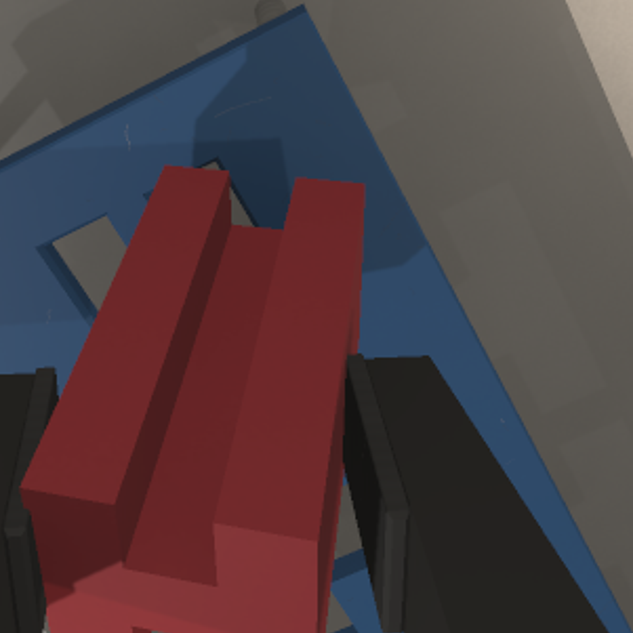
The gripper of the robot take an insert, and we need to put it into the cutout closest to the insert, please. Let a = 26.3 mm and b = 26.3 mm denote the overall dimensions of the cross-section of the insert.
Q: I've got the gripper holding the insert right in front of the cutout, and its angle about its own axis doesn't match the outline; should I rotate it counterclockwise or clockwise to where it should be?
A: Rotate it 26° counterclockwise.

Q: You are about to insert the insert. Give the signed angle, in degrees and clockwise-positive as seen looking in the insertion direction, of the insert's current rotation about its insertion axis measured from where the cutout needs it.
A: +26°

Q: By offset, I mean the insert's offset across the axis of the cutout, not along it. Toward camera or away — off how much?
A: 7.2 mm toward the camera.

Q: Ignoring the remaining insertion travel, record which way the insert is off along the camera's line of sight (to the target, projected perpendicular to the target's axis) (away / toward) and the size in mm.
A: Toward, 7.2 mm

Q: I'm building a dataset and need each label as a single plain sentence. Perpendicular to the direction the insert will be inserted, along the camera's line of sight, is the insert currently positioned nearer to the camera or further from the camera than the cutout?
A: It is positioned nearer to the camera.

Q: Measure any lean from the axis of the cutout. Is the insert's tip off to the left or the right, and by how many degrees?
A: The right, 15°

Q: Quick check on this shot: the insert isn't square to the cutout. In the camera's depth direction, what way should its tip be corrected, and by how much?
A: Away from the camera, 8°

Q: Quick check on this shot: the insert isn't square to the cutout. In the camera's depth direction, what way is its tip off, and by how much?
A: Toward the camera, 8°

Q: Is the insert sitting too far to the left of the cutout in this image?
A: No

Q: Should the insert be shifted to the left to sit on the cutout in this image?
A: Yes
